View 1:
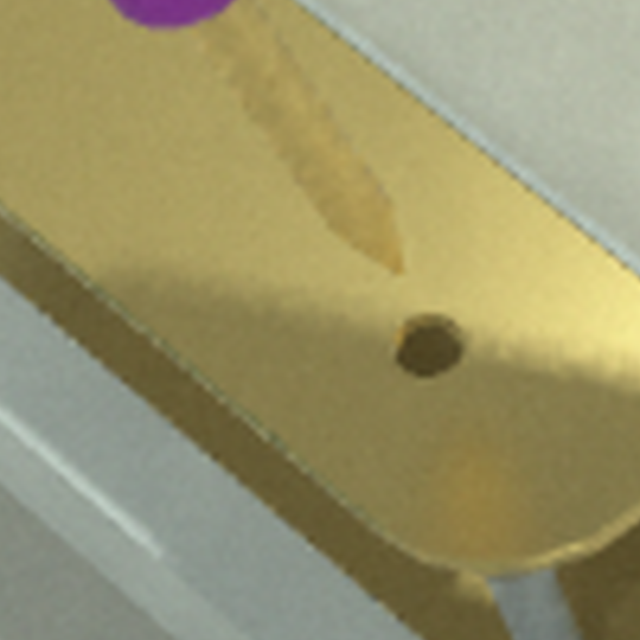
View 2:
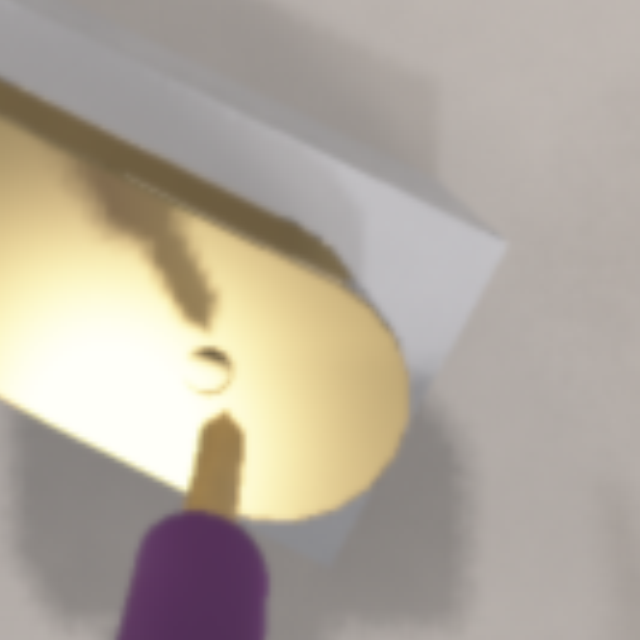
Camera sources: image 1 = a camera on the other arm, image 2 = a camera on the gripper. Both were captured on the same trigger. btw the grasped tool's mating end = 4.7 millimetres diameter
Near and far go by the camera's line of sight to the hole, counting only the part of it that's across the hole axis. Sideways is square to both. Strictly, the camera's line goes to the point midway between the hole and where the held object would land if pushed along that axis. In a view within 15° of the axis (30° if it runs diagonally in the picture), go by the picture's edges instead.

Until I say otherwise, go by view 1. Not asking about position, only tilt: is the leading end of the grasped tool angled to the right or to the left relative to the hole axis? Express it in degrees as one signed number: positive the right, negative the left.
7
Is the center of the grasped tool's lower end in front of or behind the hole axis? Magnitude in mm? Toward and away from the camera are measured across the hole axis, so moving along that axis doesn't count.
in front, 0.5 mm
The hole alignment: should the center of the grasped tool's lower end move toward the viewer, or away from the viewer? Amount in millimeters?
away, 0.5 mm
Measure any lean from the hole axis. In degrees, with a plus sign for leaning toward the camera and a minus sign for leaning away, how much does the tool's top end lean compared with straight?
-6°
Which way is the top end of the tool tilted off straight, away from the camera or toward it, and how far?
Away from the camera, 6 degrees
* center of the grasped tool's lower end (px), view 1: x=400, y=271
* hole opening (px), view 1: x=428, y=344
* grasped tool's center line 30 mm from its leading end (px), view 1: x=220, y=11
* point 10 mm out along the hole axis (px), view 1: x=398, y=275
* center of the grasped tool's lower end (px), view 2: x=225, y=412
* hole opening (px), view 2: x=208, y=371
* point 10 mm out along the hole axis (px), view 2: x=218, y=405
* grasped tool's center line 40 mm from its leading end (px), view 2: x=196, y=603
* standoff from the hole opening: 11.2 mm
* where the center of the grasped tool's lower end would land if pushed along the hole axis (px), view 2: x=213, y=373
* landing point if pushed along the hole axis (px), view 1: x=434, y=349
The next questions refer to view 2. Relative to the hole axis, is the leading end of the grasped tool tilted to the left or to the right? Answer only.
right
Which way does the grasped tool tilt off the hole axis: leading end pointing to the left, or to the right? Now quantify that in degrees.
right, 9°
